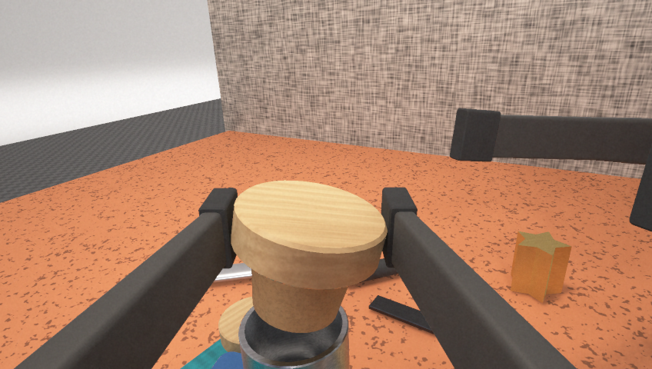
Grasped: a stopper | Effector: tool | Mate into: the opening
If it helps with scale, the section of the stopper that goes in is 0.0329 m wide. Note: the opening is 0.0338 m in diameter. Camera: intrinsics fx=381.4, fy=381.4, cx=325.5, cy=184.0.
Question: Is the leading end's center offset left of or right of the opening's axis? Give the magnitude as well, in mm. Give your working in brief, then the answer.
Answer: Leading end at (295, 301), opening at (293, 323)
Gap along the axis ≈ 10.8 mm
Pushed straight in, it lands at (297, 327)
Its miss has a component of 3.7 px right
Scale that way ≈ 2.92 px/mm
Offset = 3.7 / 2.92 = 1.3 mm
So: right, 1.3 mm
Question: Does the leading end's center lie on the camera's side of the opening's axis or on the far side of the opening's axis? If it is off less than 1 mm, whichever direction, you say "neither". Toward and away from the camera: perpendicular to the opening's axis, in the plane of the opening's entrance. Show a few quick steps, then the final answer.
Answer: Leading end at (295, 301), opening at (293, 323)
Gap along the axis ≈ 10.8 mm
Pushed straight in, it lands at (297, 327)
Its miss has a component of 4.8 px towards the camera
Scale that way ≈ 2.04 px/mm
Offset = 4.8 / 2.04 = 2.4 mm
So: camera's side
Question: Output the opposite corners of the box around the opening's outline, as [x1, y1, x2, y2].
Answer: [244, 292, 342, 361]
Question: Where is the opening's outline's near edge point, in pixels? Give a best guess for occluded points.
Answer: (296, 361)
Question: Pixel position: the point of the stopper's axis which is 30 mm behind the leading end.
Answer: (310, 221)
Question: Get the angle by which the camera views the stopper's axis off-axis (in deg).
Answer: 52°
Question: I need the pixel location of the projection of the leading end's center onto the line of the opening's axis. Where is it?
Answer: (291, 297)
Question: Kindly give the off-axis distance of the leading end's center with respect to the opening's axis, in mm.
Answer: 2.7 mm
